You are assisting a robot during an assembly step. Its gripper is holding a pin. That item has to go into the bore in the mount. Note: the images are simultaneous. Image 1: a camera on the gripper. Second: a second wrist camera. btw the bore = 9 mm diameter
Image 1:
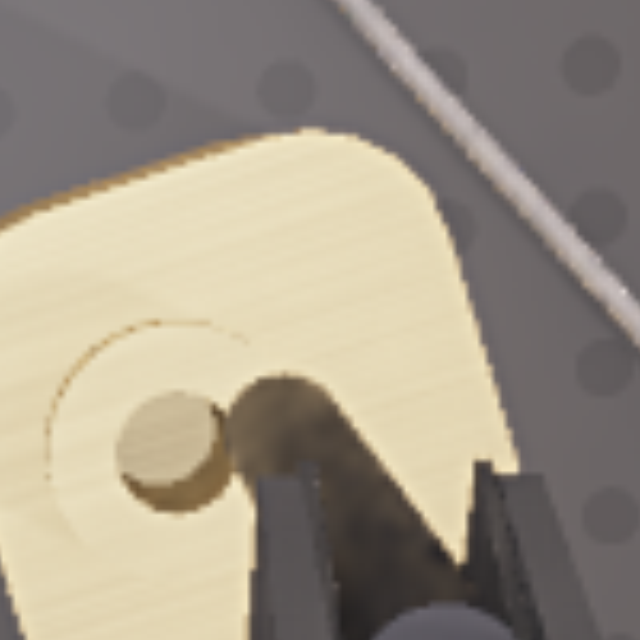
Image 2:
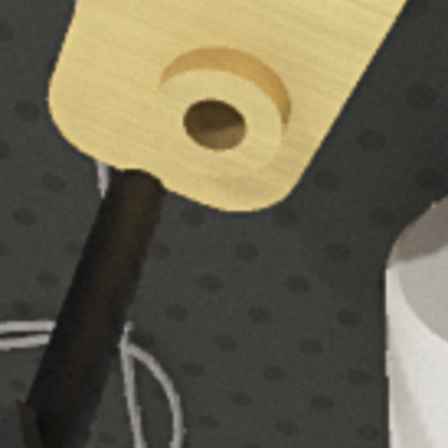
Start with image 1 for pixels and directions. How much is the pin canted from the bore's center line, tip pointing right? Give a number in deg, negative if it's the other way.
0
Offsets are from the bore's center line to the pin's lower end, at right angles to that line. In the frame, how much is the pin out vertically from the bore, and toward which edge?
3 mm, toward the top edge
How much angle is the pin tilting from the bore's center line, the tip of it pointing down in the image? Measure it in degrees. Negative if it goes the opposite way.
-5
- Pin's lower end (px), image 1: (283, 432)
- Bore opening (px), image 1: (177, 452)
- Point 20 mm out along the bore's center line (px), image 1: (198, 479)
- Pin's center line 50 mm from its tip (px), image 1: (386, 598)
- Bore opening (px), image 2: (214, 125)
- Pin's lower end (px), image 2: (137, 193)
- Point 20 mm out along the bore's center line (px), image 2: (179, 222)
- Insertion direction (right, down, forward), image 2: [0.31, -0.74, 0.59]
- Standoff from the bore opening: 0.017 m
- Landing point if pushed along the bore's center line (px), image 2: (169, 112)
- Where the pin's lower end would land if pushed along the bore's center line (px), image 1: (258, 412)
